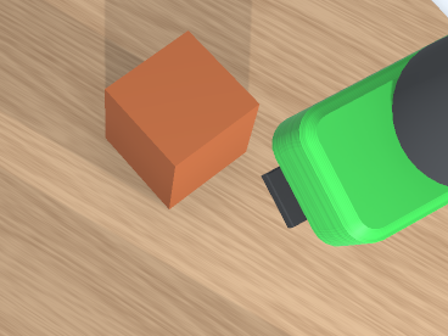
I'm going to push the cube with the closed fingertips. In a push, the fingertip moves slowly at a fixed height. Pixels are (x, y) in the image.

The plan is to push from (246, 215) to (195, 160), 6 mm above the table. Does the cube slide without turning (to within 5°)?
Yes.
